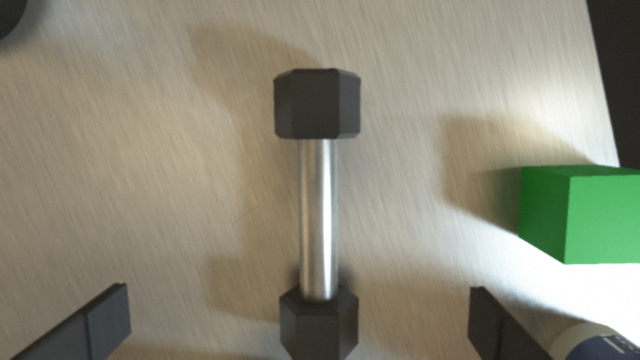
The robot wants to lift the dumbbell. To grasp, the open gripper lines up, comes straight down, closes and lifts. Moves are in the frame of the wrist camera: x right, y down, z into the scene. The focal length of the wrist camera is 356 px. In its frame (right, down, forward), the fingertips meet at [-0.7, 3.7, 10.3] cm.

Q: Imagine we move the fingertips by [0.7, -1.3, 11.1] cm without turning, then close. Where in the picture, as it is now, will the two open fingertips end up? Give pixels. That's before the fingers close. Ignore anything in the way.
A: [238, 219] and [402, 220]

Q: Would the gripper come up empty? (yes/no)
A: yes
